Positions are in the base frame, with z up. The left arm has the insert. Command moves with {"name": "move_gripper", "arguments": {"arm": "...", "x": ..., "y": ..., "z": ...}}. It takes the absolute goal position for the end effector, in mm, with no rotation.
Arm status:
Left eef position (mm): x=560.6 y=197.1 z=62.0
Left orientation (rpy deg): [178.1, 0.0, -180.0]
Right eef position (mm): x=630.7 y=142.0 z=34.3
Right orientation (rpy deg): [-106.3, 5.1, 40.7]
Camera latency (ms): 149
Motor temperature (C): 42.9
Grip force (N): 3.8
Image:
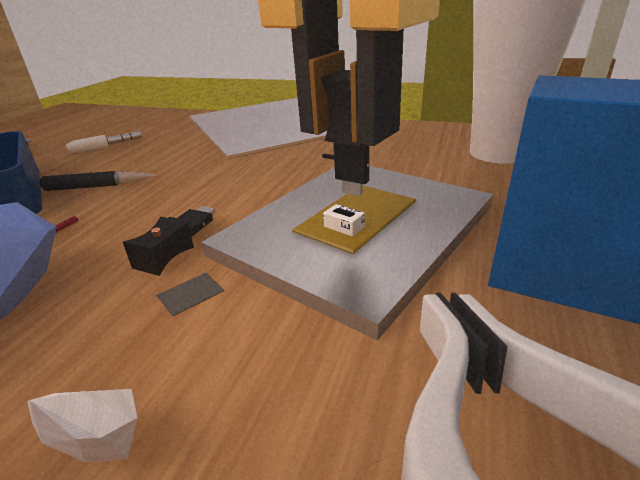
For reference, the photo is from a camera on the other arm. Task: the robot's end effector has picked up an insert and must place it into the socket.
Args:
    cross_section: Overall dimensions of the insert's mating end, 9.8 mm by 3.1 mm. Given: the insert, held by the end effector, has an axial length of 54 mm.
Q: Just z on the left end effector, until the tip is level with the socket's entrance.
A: {"name": "move_gripper", "arguments": {"arm": "left", "x": 560.6, "y": 197.1, "z": 50.1}}
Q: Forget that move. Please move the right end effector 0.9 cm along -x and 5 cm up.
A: {"name": "move_gripper", "arguments": {"arm": "right", "x": 621.7, "y": 142.0, "z": 84.3}}
